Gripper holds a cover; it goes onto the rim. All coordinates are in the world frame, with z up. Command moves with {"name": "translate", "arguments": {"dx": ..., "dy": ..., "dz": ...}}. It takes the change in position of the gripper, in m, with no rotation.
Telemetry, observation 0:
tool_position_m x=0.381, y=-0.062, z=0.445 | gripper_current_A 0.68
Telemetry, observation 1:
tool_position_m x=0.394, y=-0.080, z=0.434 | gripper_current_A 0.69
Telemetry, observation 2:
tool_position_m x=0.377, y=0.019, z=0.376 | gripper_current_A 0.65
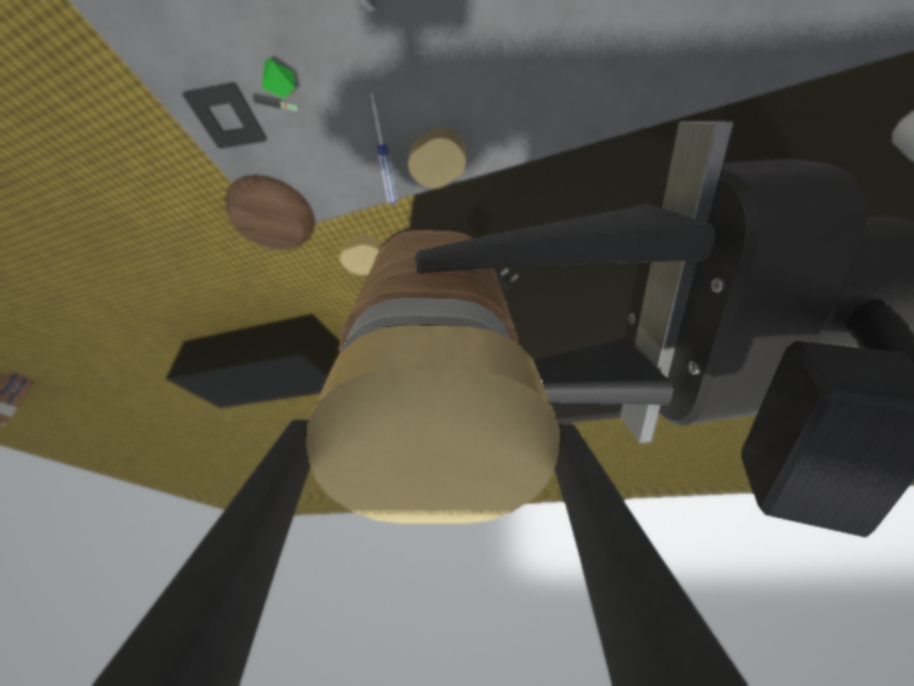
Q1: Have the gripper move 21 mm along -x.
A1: {"name": "translate", "arguments": {"dx": -0.021, "dy": 0.000, "dz": 0.000}}
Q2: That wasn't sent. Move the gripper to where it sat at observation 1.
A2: {"name": "translate", "arguments": {"dx": 0.017, "dy": -0.099, "dz": 0.058}}
